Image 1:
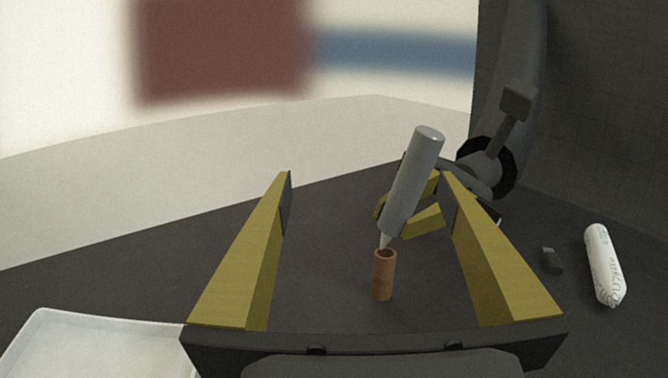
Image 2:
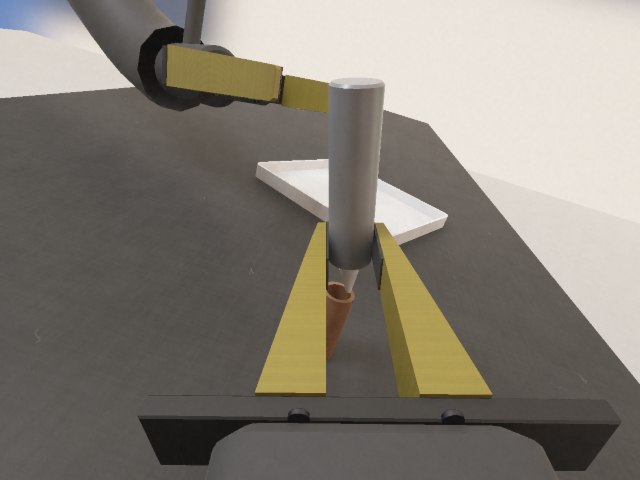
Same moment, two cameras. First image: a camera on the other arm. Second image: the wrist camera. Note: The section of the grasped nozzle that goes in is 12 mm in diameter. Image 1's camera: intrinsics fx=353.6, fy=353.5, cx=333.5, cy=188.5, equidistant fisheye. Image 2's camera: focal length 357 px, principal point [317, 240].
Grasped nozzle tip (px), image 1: [380, 248]
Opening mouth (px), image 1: [385, 252]
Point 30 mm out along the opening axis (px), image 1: [389, 216]
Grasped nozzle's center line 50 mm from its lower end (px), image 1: [405, 193]
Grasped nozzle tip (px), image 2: [348, 291]
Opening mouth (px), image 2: [338, 291]
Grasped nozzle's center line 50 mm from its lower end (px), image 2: [352, 199]
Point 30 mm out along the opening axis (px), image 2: [357, 240]
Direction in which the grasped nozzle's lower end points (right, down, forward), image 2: [0.01, 0.85, 0.53]
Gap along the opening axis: 1.5 mm
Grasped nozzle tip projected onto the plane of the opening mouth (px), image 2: [347, 294]
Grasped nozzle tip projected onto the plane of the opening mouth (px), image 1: [380, 250]
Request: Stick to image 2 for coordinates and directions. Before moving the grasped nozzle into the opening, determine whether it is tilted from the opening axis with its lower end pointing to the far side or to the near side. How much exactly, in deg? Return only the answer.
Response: Far side, 8 deg
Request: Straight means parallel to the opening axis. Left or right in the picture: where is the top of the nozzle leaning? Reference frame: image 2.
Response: Left
